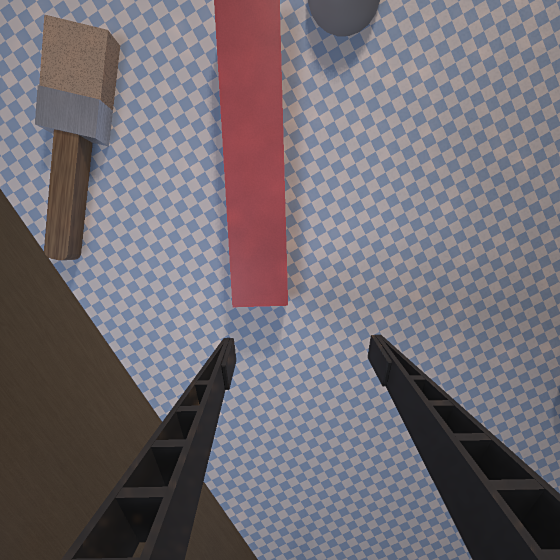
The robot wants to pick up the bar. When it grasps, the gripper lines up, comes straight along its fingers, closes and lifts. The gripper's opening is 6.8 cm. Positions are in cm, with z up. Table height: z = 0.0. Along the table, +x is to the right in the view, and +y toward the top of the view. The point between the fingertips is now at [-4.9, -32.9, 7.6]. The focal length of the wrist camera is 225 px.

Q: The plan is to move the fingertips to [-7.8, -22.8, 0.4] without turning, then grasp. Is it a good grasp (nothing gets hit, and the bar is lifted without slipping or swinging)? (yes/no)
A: yes

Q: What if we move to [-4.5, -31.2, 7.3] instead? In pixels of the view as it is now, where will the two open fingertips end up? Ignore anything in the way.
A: [244, 315] and [376, 312]

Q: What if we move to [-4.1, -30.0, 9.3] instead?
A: [244, 301] and [406, 297]

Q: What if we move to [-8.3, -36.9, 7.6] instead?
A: [173, 420] and [300, 417]

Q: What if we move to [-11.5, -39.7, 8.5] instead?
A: [106, 484] and [239, 481]

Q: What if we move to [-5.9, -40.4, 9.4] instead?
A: [212, 516] and [355, 513]

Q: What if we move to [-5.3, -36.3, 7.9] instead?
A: [228, 416] and [360, 413]

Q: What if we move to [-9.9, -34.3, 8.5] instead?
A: [128, 385] and [269, 381]

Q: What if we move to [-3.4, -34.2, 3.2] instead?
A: [268, 340] and [364, 337]
